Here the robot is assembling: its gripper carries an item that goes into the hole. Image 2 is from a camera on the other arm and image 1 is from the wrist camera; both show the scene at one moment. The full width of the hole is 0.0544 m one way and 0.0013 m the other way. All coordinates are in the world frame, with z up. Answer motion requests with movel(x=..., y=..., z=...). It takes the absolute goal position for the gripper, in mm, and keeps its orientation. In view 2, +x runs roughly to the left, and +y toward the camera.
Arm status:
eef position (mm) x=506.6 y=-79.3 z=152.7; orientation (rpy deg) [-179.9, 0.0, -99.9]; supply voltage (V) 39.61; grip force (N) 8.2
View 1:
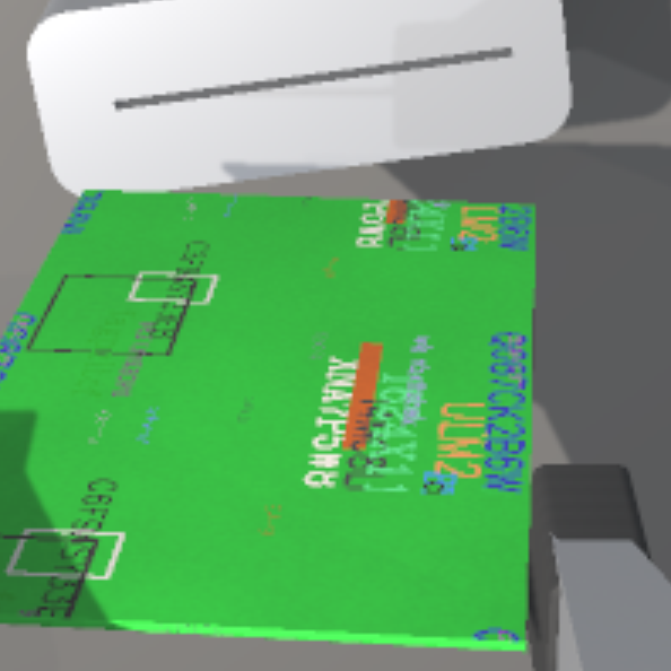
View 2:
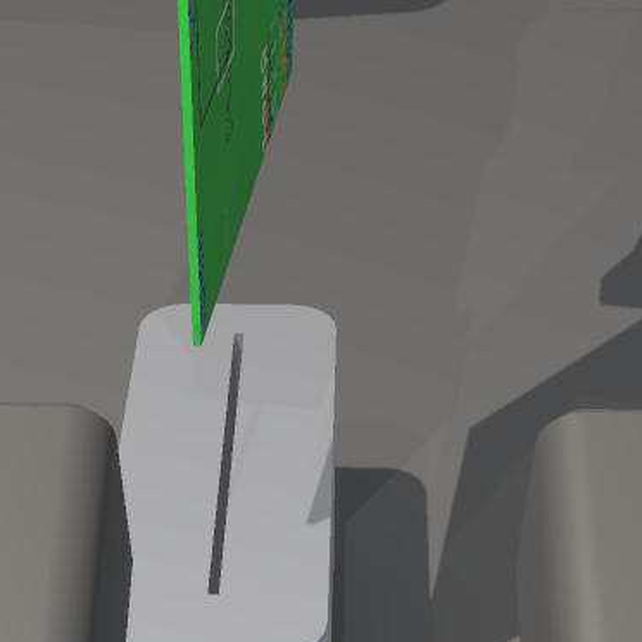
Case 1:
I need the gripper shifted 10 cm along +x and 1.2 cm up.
movel(x=606.6, y=-79.3, z=164.7)

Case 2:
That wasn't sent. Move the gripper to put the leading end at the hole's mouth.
movel(x=509.9, y=-79.5, z=117.0)
